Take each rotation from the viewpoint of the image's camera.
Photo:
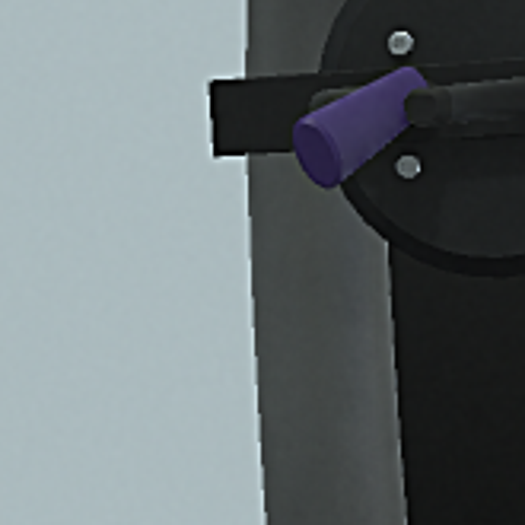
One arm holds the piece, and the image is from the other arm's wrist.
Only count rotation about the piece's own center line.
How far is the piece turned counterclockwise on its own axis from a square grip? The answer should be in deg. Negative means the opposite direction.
+20.5
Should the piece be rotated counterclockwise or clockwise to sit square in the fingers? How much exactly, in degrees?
20.5° clockwise
